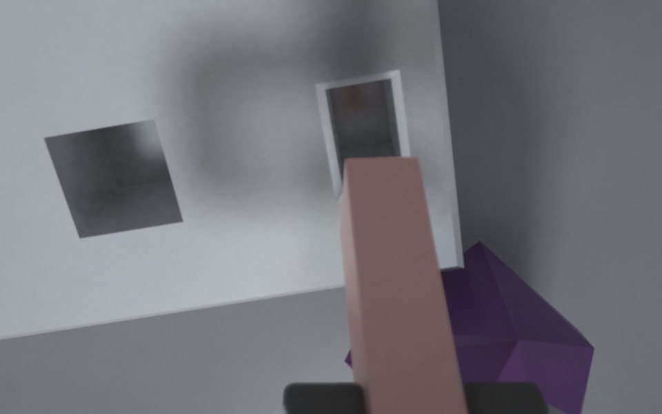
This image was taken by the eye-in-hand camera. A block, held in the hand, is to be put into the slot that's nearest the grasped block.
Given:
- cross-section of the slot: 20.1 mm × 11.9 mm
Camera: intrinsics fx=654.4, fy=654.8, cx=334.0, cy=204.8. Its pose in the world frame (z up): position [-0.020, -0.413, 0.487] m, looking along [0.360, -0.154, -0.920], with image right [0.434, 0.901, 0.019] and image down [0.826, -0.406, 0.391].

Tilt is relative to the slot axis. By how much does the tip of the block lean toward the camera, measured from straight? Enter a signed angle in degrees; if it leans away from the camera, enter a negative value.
30°

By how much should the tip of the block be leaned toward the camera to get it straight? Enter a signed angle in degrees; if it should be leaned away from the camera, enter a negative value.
-30°

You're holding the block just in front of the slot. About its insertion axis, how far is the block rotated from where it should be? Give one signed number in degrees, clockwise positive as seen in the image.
+10°

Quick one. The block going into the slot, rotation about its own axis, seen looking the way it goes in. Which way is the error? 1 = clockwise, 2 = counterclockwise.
1

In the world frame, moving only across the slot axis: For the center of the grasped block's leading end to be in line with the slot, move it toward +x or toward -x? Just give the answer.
-x

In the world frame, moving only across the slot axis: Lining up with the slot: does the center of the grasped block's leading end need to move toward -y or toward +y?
+y

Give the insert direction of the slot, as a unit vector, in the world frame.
[0.00, 0.00, -1.00]

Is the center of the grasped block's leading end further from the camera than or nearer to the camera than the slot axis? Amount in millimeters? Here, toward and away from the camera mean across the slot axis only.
4.5 mm further

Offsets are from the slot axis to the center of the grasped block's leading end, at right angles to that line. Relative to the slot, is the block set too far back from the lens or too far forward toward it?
Too far back from the lens, 4.5 mm.

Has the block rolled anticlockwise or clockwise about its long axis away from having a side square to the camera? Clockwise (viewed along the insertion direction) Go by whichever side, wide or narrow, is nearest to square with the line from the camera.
clockwise

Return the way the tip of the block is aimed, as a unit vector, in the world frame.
[-0.48, 0.17, -0.86]

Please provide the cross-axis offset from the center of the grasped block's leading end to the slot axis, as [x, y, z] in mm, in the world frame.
[-4.3, 1.4, 0.0]
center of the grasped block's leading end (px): [375, 191]
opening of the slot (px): [366, 139]
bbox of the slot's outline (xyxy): [325, 80, 405, 194]
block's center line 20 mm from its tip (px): [390, 299]
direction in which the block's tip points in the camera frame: [-0.07, -0.80, 0.59]
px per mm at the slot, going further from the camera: 5.2
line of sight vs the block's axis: 53°
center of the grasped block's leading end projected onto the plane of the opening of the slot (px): [369, 162]
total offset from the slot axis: 4.5 mm
